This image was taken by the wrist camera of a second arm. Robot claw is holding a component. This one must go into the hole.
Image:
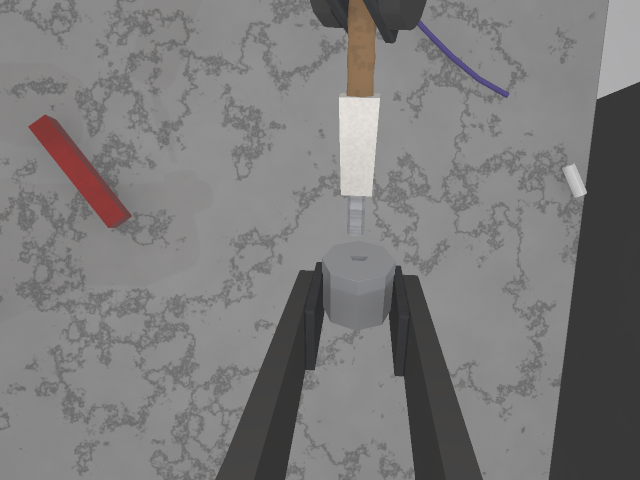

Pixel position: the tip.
(355, 234)

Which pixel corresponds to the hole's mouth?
(358, 258)

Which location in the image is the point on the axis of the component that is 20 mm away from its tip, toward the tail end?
(357, 159)

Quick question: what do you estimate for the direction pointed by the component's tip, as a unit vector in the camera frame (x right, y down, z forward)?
[0.01, 0.86, 0.52]

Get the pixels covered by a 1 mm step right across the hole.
3.8

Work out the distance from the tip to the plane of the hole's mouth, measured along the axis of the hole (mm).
7.9

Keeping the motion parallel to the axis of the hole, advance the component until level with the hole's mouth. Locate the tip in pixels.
(354, 260)

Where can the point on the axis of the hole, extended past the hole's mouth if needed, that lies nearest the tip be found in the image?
(359, 232)

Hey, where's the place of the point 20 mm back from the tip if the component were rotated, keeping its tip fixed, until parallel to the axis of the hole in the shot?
(357, 159)

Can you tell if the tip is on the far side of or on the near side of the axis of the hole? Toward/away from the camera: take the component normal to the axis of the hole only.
Near side
